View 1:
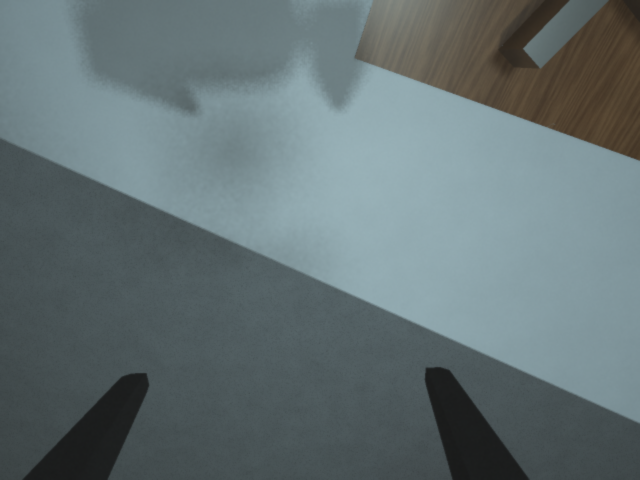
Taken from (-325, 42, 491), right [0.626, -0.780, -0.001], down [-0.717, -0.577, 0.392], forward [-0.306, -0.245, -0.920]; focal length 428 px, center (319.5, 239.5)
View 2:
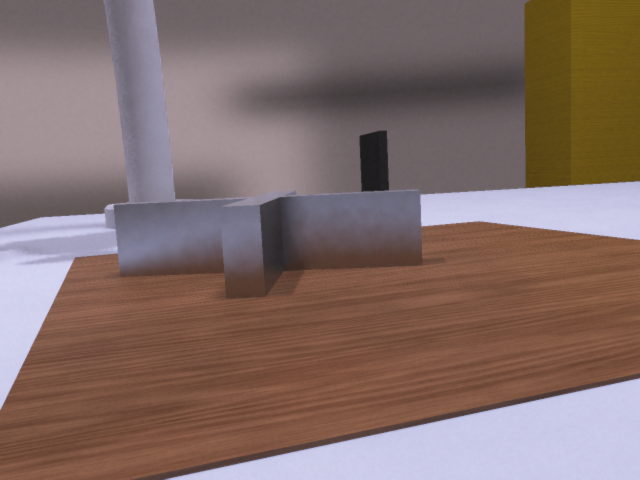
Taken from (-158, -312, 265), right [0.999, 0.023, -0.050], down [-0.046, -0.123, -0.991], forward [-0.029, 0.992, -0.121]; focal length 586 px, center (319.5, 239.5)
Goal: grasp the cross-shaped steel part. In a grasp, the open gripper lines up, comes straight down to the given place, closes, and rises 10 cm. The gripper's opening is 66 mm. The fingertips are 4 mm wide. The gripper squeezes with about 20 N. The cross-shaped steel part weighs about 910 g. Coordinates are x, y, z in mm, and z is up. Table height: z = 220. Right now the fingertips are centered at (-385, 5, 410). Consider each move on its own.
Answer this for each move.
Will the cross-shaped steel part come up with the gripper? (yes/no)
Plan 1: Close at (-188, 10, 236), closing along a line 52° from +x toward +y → no
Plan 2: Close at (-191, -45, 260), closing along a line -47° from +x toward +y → no
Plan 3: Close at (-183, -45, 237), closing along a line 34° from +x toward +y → yes
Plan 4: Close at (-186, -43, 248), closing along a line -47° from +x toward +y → yes
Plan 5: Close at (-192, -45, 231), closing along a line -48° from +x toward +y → yes
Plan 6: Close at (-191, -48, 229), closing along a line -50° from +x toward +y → yes
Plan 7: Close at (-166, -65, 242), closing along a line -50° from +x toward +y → no
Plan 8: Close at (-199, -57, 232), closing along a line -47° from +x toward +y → yes
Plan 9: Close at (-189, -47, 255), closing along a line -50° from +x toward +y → no
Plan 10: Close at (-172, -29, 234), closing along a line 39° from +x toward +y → no
